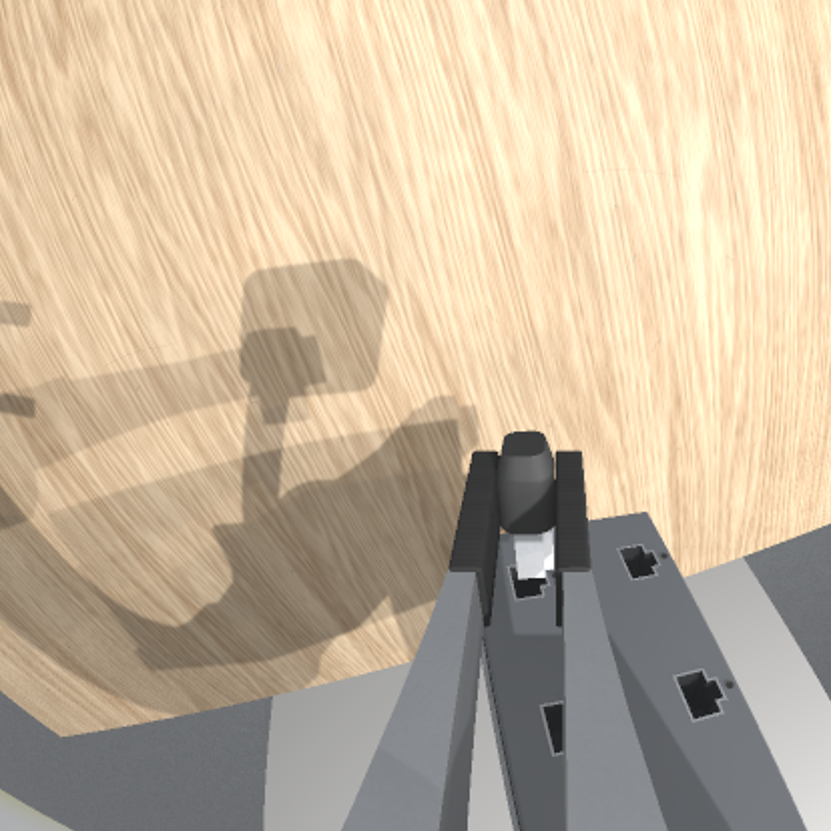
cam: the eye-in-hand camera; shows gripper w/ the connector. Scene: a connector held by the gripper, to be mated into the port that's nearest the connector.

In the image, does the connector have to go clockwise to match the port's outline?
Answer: No.
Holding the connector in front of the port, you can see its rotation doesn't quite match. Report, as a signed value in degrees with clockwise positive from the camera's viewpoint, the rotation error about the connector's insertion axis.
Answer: +13 degrees
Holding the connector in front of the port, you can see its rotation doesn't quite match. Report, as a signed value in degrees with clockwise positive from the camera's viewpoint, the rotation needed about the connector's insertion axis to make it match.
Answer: -13 degrees
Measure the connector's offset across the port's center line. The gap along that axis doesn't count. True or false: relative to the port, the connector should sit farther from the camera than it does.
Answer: True
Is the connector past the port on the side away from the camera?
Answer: No
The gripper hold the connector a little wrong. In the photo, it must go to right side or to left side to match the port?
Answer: Left side
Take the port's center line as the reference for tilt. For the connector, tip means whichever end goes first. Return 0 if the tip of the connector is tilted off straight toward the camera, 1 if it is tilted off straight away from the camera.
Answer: 0
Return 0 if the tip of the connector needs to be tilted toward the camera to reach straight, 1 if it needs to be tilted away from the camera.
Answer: 1
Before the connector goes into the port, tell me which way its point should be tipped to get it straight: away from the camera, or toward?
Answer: Away
